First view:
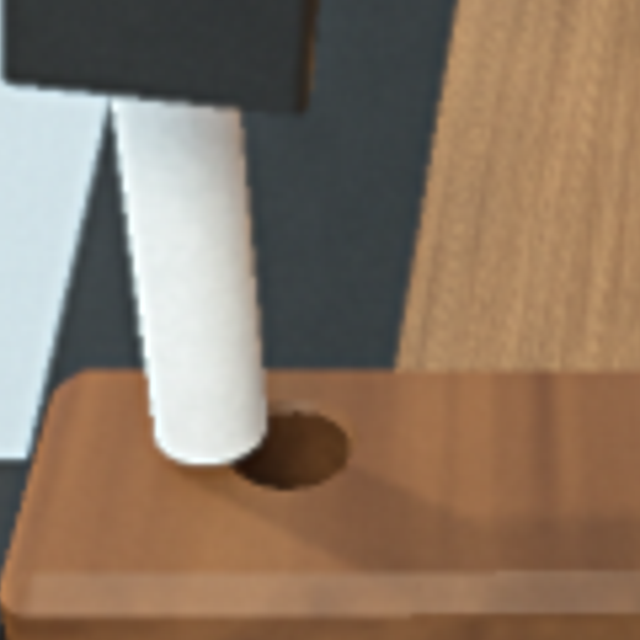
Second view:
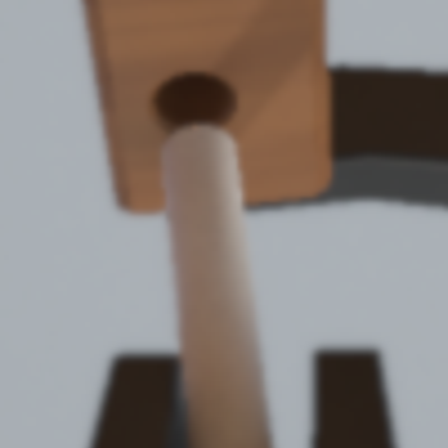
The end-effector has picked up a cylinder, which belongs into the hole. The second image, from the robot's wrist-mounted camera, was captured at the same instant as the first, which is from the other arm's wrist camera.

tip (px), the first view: (212, 433)
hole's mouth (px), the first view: (292, 443)
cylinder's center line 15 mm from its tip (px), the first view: (189, 225)
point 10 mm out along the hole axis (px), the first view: (281, 309)
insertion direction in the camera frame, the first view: [-0.01, 0.83, 0.56]
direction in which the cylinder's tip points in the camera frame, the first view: [-0.01, 0.83, 0.56]
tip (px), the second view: (198, 147)
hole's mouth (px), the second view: (193, 104)
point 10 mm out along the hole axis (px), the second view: (202, 189)
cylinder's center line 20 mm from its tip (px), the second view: (217, 327)
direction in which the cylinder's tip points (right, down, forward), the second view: [-0.14, -0.72, 0.68]
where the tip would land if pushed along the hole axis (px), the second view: (197, 140)
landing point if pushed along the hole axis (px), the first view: (213, 443)
